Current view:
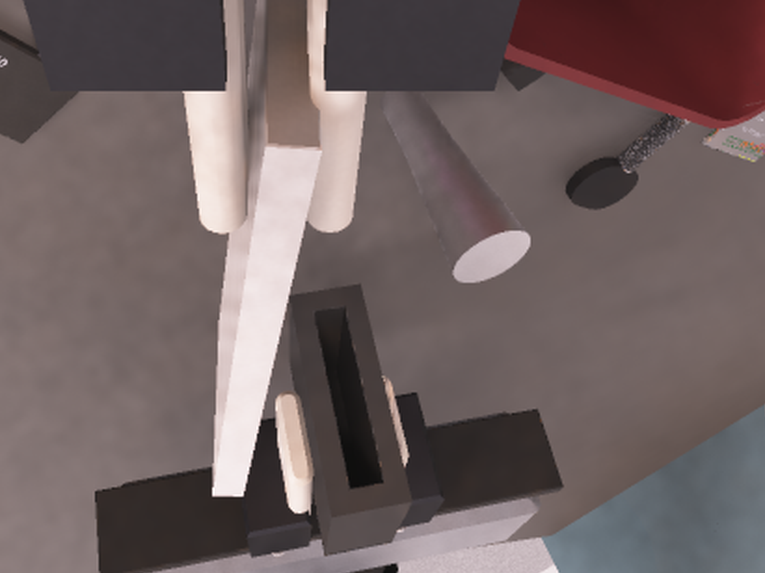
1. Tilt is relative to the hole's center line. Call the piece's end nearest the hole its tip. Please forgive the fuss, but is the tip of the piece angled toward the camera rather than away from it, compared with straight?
Yes
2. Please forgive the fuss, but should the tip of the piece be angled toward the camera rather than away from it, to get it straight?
No
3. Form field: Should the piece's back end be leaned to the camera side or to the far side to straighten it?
The back end should be leaned 7° to the camera side.
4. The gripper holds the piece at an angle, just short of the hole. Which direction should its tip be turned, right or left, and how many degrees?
Right, 7 degrees
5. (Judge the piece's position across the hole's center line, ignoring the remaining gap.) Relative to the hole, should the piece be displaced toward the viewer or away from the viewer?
Away from the viewer
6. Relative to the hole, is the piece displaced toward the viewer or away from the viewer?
Toward the viewer
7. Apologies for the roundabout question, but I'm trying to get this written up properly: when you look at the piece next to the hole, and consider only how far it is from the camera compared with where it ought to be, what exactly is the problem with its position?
It's too close to the camera
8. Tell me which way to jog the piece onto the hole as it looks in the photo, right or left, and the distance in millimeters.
Right, 22.9 millimeters
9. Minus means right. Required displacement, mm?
-22.9 mm
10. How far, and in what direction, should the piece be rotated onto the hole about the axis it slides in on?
9 degrees counterclockwise
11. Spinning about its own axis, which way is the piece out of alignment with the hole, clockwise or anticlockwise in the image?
It's out clockwise.
